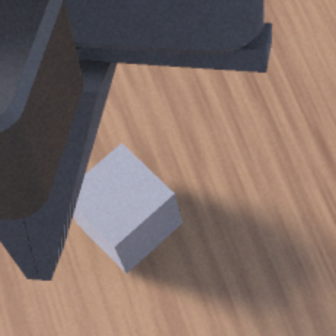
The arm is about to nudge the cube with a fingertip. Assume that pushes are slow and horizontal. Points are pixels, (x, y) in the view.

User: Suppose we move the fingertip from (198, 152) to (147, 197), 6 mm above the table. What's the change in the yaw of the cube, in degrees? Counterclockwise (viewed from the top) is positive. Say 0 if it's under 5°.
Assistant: 0
